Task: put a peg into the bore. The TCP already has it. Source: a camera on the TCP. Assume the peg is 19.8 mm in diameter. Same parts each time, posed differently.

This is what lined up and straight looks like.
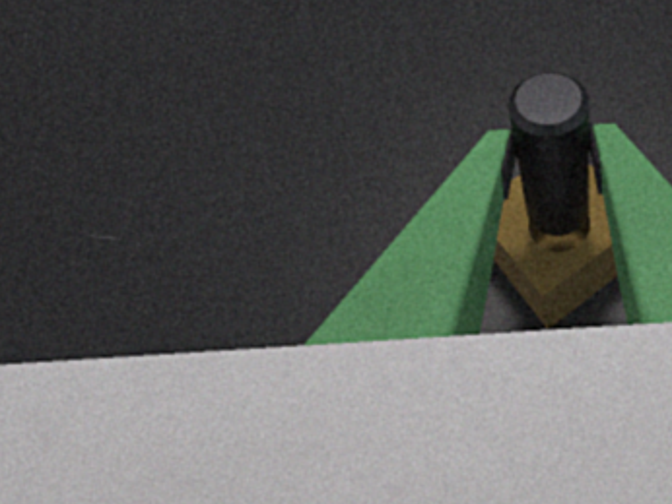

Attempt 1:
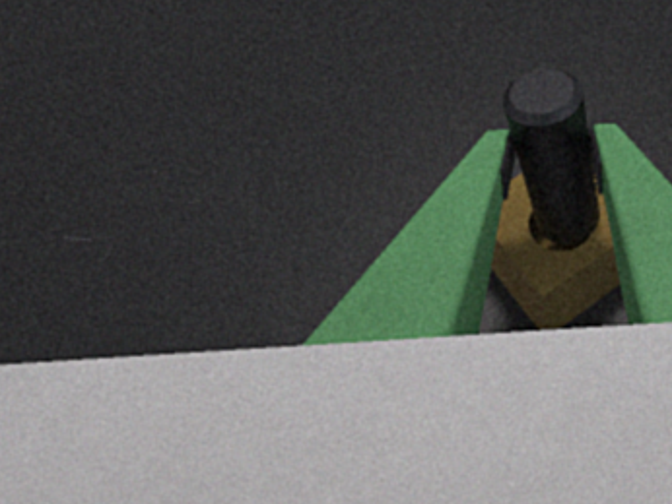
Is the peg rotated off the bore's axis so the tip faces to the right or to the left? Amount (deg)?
7 degrees right

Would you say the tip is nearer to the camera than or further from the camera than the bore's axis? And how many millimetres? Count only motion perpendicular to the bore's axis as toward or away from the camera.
0.1 mm further

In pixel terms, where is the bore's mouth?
x=561, y=222

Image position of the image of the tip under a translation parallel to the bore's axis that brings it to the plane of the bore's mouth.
x=568, y=222

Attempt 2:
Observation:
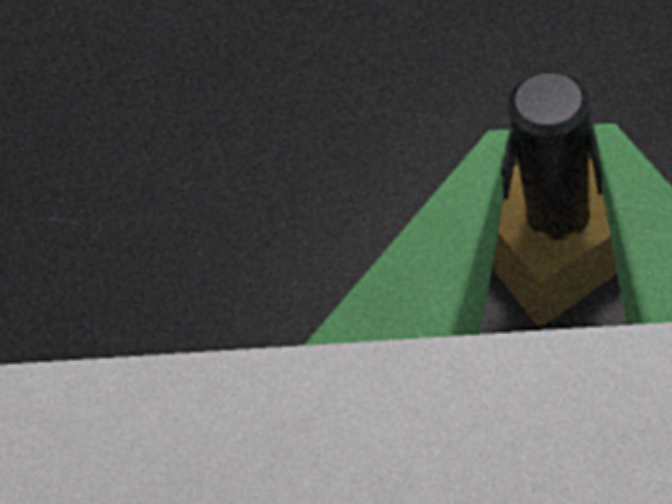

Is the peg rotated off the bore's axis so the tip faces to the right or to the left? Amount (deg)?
4 degrees right

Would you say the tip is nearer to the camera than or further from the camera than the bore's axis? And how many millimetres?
0.1 mm nearer

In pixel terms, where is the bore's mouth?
x=558, y=212

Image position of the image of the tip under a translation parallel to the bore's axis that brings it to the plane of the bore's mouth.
x=558, y=212

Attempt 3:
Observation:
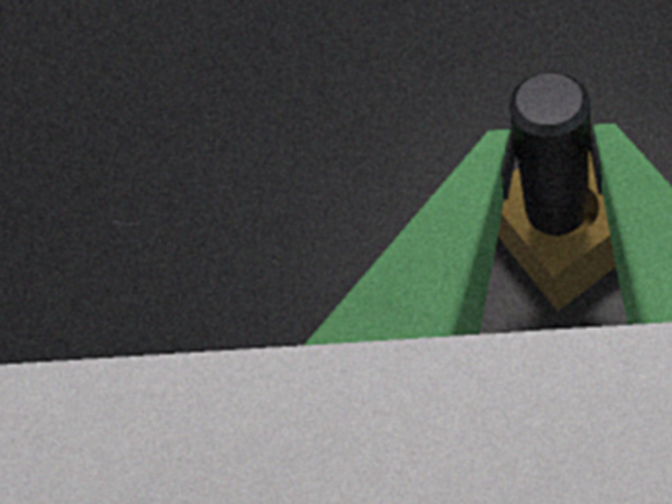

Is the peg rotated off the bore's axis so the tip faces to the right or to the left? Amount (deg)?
1 degree left

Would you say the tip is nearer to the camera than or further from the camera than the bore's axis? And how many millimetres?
6.9 mm nearer

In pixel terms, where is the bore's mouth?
x=569, y=206

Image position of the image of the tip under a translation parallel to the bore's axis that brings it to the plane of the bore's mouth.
x=558, y=226

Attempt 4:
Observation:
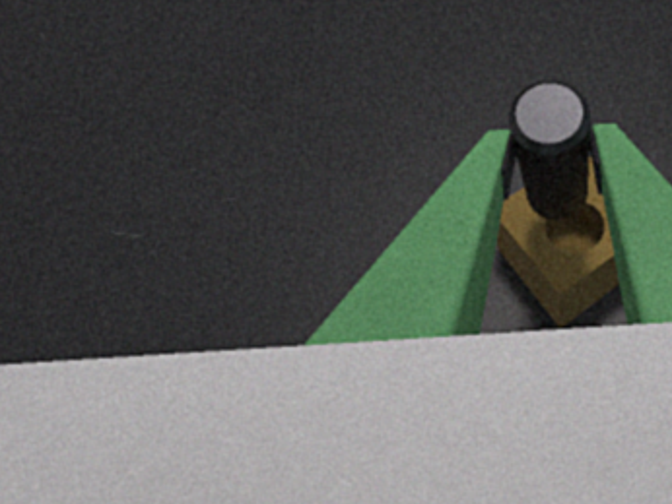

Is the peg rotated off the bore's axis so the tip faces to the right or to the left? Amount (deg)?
1 degree right

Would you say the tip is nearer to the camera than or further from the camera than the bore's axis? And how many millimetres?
2.3 mm further

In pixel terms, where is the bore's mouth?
x=575, y=225

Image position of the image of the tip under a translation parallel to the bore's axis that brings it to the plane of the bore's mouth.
x=557, y=219

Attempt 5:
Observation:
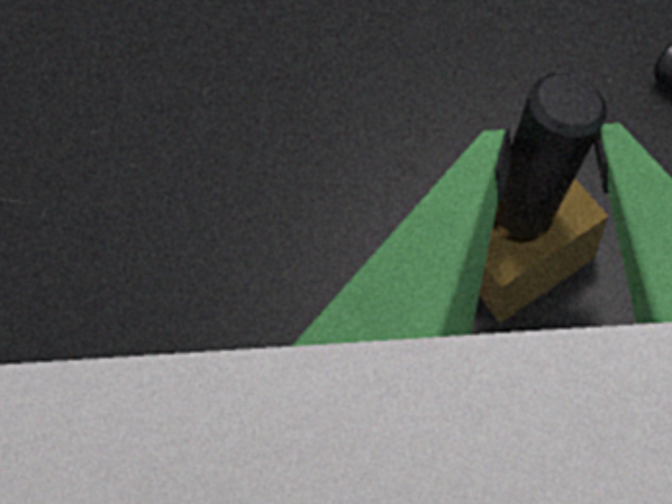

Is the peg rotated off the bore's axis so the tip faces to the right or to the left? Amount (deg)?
10 degrees left

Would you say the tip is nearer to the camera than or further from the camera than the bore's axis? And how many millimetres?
0.0 mm

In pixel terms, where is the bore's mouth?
x=521, y=213

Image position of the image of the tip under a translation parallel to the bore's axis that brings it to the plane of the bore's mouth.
x=521, y=213

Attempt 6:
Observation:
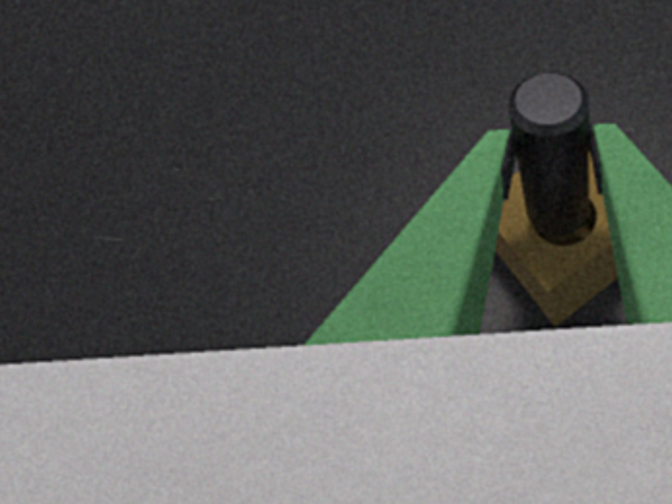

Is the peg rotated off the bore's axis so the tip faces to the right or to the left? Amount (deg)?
2 degrees left

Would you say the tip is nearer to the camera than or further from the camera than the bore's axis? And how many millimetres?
1.7 mm further

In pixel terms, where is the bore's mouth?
x=564, y=216

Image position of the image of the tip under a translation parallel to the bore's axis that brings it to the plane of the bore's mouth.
x=558, y=212

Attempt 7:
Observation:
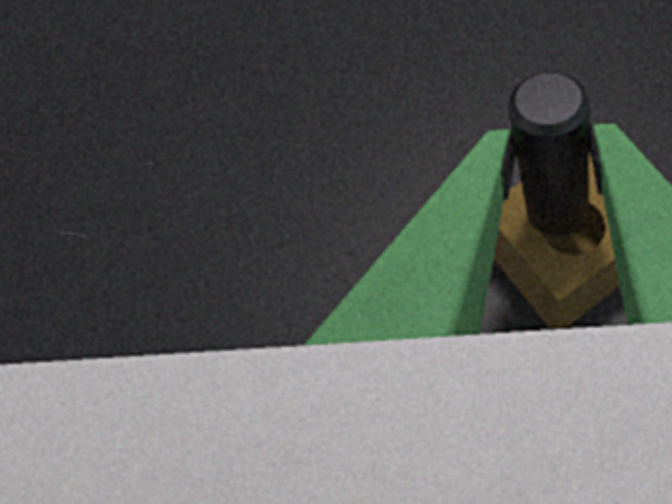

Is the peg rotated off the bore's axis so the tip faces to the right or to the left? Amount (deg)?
4 degrees right

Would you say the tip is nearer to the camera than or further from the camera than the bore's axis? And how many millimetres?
3.0 mm further

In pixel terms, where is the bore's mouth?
x=573, y=225

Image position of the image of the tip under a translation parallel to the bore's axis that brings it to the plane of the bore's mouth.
x=557, y=216
